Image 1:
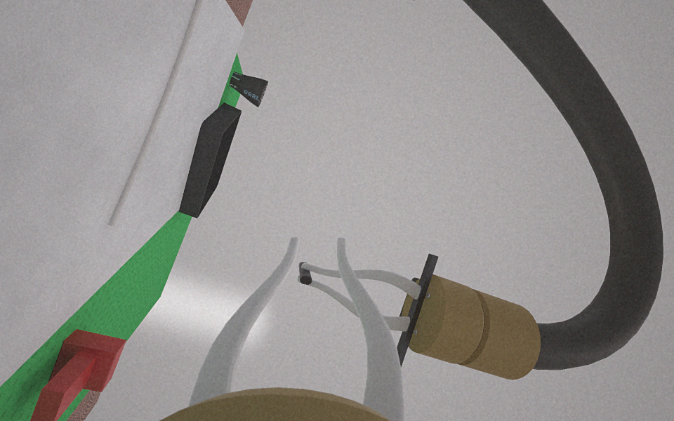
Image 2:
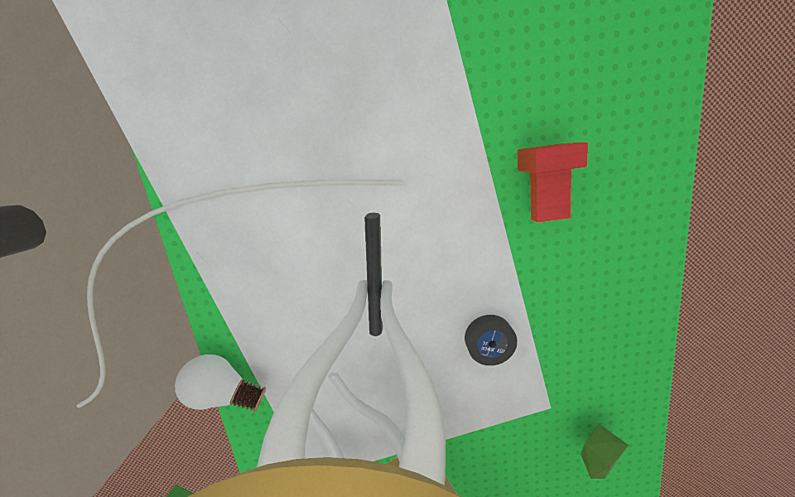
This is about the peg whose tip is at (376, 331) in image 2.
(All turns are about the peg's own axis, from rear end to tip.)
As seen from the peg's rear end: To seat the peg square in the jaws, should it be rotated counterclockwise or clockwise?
counterclockwise
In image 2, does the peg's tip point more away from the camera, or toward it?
away
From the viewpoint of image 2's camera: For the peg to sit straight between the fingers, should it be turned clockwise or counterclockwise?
counterclockwise
